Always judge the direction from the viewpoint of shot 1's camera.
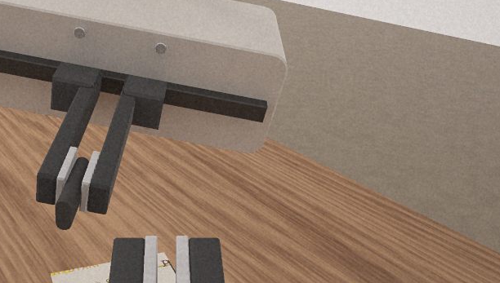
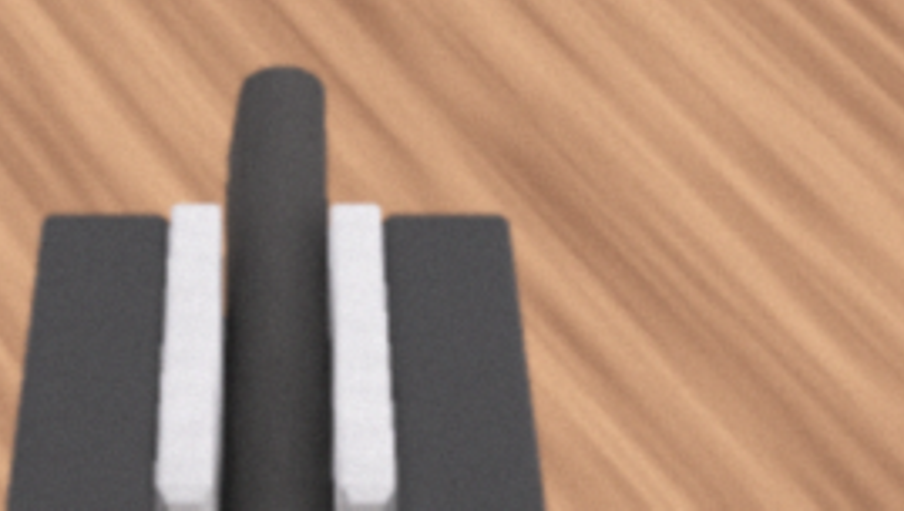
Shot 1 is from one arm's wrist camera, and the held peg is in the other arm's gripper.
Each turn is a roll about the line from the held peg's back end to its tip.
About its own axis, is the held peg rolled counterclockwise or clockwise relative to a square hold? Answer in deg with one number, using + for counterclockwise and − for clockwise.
8
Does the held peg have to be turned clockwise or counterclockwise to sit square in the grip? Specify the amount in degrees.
Clockwise, 8°
